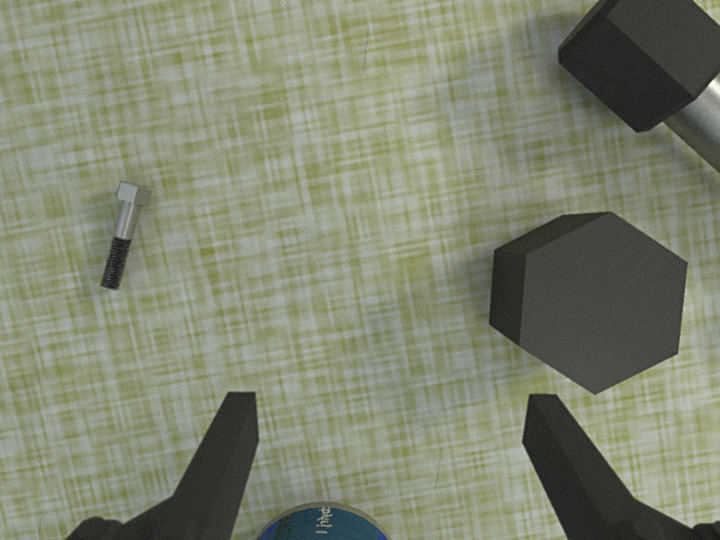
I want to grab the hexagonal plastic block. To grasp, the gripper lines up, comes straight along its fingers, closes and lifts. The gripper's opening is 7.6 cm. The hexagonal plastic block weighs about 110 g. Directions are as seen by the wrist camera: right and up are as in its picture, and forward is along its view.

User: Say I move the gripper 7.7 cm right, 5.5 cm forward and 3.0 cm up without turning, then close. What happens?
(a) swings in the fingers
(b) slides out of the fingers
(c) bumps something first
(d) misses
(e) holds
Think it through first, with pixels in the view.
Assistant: Open fingertips: (479, 298) and (670, 300)
Their height above the table: 2.6 cm
Way in: clear.
The fingers overlap it by 1.8 cm from their tips.
Width at the pads: 5.8 cm
Once gripped, the pads press on it head-on.
Weight: about 110 g
Center of mass: (577, 296)
The pads can hold that.
Answer: e

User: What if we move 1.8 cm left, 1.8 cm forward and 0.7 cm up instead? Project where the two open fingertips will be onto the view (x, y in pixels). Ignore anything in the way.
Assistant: (212, 378) and (450, 380)

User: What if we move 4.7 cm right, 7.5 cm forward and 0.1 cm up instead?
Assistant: (401, 363) and (574, 364)

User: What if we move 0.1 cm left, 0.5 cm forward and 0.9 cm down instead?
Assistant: (256, 442) and (514, 443)

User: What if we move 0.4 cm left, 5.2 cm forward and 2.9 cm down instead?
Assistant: (275, 450) and (468, 452)
